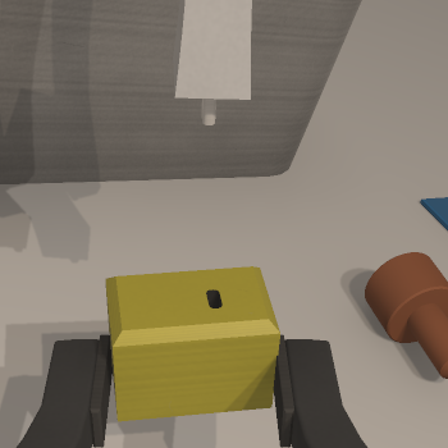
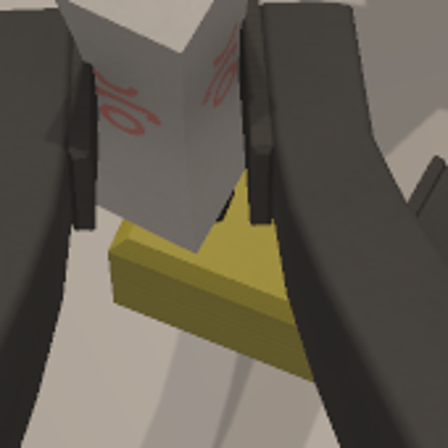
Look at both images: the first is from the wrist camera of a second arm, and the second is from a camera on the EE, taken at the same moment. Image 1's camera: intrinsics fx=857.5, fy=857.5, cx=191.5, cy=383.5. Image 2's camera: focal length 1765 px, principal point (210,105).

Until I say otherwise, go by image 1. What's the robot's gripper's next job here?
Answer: Twist the grasped component 6° counterclockwise, as seen from its tail end. Shift the grasped component 2.0 mm right and 10.8 mm to the near side. Then guide it straight in.
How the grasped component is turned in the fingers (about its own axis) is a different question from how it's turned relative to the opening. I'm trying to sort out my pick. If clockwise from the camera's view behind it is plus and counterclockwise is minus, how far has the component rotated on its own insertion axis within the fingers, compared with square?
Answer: 30°
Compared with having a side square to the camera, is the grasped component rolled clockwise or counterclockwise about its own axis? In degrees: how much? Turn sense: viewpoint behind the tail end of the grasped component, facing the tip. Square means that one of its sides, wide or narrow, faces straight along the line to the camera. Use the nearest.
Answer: Counterclockwise, 5°
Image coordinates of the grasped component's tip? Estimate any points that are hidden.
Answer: (208,118)
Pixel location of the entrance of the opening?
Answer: (214,298)
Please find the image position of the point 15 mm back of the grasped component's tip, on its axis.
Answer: (214,16)
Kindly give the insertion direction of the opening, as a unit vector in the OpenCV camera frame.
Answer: [-0.01, 0.71, 0.71]
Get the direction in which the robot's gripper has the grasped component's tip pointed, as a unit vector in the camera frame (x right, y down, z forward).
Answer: [-0.04, 0.71, 0.70]
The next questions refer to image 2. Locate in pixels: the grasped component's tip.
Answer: (180,198)
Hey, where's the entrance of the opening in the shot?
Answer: (220,202)
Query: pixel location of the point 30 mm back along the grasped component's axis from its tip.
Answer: (167,51)
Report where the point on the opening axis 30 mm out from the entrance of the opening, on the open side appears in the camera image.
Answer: (224,83)
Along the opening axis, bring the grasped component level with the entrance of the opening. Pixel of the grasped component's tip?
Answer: (182,290)
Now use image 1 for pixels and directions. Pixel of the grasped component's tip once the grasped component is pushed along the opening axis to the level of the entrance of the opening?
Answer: (203,258)
